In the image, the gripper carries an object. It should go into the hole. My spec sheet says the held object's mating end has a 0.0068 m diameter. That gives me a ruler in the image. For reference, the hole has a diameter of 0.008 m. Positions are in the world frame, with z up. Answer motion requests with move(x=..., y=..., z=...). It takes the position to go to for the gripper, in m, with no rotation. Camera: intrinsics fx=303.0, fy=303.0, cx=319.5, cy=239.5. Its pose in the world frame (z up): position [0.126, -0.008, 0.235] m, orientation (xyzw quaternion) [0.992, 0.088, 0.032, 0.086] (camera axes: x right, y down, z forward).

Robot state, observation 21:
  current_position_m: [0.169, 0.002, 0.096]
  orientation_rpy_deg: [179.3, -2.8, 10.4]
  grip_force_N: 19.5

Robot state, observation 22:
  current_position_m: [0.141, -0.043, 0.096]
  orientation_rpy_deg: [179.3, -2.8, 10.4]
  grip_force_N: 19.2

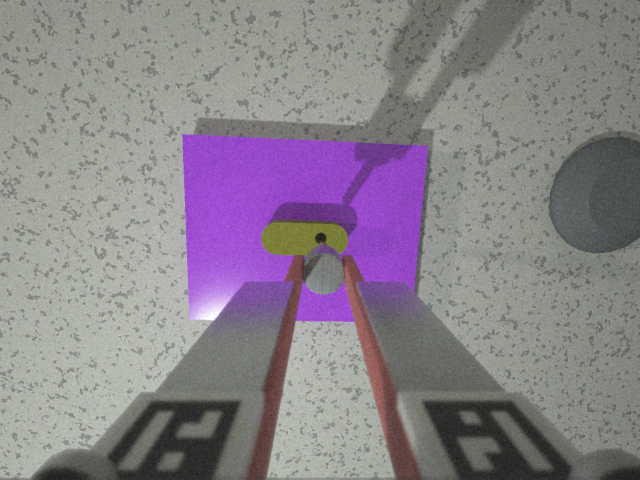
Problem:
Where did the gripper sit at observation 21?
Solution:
[0.169, 0.002, 0.096]

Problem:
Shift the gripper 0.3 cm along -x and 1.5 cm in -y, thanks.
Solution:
move(x=0.138, y=-0.058, z=0.096)

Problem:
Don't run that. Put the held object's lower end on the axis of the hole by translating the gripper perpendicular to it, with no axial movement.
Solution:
move(x=0.141, y=-0.041, z=0.096)

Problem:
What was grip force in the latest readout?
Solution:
19.2 N
